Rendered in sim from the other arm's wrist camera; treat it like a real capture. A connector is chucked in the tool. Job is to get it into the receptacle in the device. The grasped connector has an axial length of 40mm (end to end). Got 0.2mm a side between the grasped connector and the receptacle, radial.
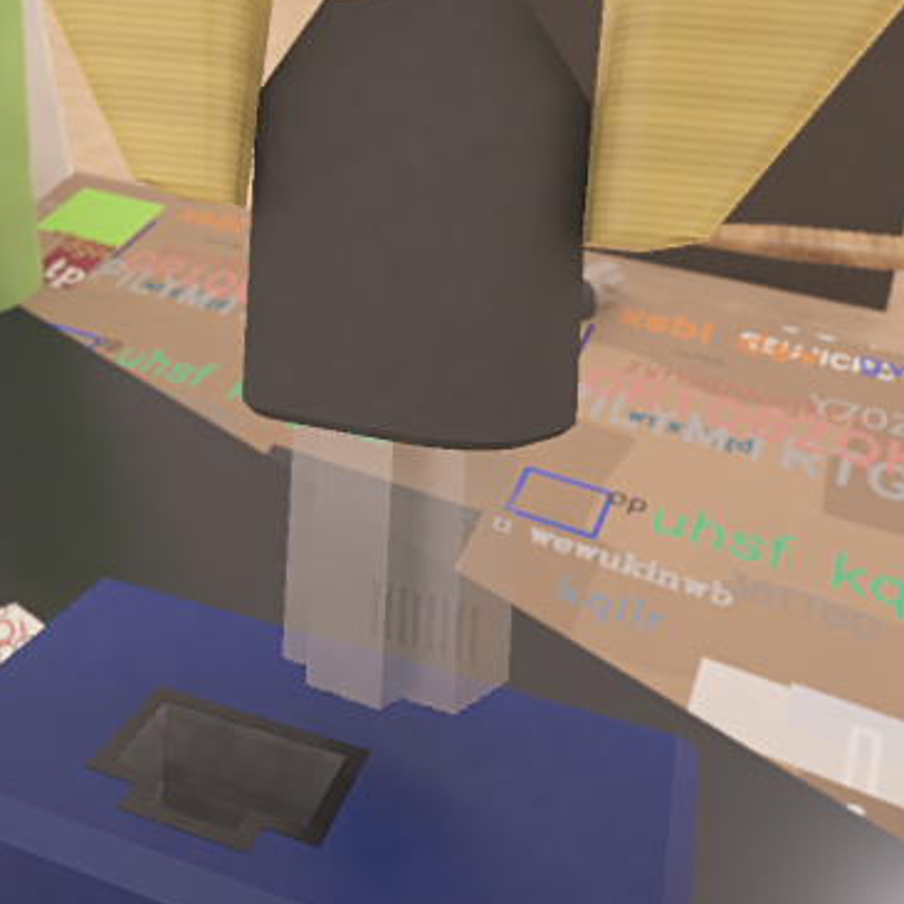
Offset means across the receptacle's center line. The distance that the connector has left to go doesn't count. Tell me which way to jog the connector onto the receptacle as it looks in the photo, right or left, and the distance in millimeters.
Left, 9.1 millimeters

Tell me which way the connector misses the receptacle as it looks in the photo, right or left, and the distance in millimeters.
Right, 9.1 millimeters

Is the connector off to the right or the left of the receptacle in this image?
The right

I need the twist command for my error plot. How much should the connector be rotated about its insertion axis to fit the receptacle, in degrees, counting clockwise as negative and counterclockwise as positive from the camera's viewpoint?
16°

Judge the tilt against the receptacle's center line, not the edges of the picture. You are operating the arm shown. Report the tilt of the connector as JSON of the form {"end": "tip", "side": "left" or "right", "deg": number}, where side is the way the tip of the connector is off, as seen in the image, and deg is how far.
{"end": "tip", "side": "right", "deg": 2}

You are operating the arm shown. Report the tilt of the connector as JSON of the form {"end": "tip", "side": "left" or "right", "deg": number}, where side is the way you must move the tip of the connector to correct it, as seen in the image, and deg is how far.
{"end": "tip", "side": "left", "deg": 2}

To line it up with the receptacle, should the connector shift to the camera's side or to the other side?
the camera's side

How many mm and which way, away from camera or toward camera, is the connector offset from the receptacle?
2.1 mm away from the camera.

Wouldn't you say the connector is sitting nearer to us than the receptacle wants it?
No

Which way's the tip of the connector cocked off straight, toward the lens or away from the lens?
Toward
